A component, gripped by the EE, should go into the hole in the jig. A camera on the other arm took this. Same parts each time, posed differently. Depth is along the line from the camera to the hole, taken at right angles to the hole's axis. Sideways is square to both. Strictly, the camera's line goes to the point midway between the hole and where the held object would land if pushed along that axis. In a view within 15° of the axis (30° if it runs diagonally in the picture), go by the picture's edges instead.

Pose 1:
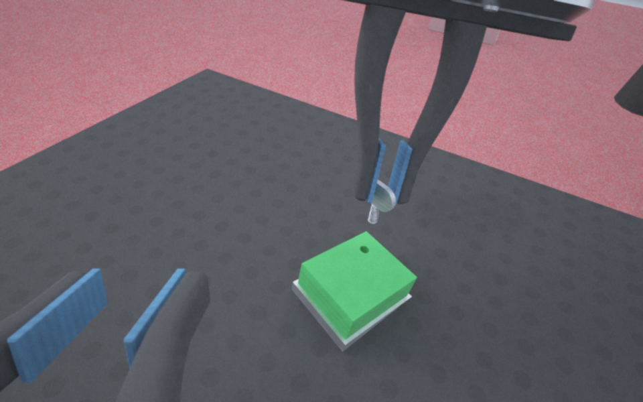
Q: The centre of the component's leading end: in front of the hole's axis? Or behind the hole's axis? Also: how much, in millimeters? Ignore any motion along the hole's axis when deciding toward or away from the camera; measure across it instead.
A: 5.8 mm in front
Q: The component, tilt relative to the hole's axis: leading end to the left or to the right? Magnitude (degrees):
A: 4 degrees right
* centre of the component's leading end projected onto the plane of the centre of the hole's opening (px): (359, 255)
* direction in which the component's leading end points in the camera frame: [-0.11, 0.77, 0.63]
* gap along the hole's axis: 27.1 mm

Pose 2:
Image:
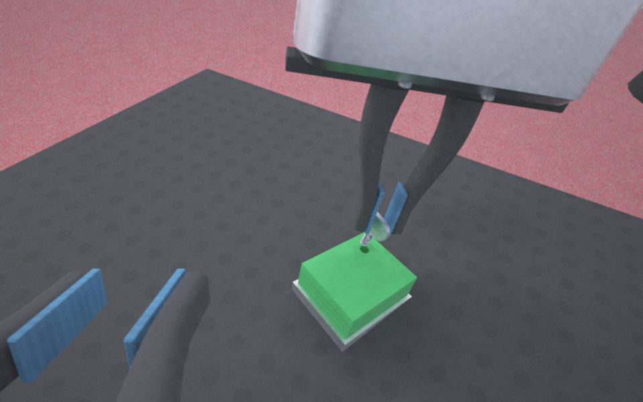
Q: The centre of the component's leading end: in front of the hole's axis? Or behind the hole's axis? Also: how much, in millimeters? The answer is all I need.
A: 4.1 mm behind
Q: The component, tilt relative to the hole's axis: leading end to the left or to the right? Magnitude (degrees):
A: 9 degrees left
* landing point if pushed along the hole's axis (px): (363, 243)
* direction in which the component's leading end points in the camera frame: [-0.30, 0.65, 0.70]
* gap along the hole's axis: 1.0 mm

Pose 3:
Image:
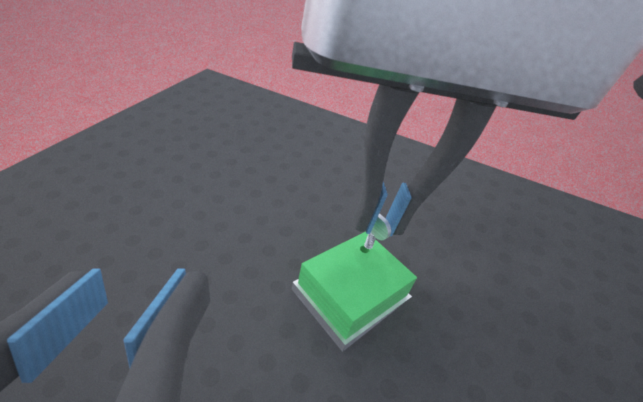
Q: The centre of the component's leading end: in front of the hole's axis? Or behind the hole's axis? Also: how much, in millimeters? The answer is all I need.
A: 0.9 mm behind
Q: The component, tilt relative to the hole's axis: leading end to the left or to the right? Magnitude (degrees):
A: 0 degrees
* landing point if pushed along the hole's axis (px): (367, 249)
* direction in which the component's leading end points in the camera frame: [-0.18, 0.76, 0.62]
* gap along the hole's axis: 2.7 mm

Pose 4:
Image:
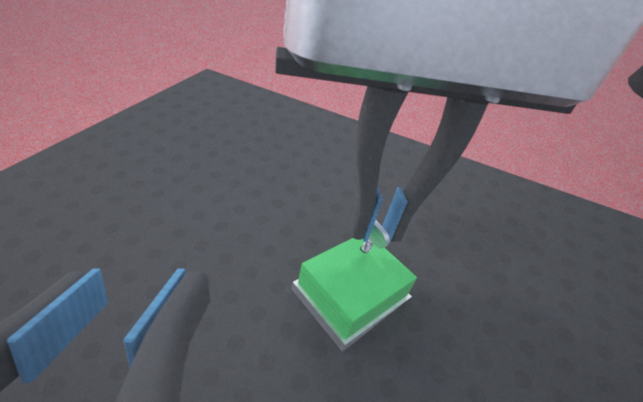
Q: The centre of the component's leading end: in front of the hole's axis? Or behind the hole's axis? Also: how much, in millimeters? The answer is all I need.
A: 3.1 mm in front
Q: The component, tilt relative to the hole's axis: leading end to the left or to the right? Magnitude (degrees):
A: 4 degrees left
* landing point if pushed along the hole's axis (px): (364, 253)
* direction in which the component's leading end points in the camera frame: [-0.18, 0.61, 0.77]
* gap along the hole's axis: 3.7 mm
